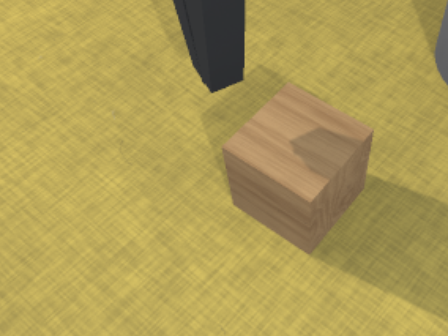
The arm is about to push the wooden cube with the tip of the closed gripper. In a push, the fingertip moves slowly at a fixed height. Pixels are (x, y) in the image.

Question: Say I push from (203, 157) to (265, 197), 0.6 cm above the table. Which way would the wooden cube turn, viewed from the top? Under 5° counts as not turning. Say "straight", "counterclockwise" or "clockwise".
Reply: counterclockwise
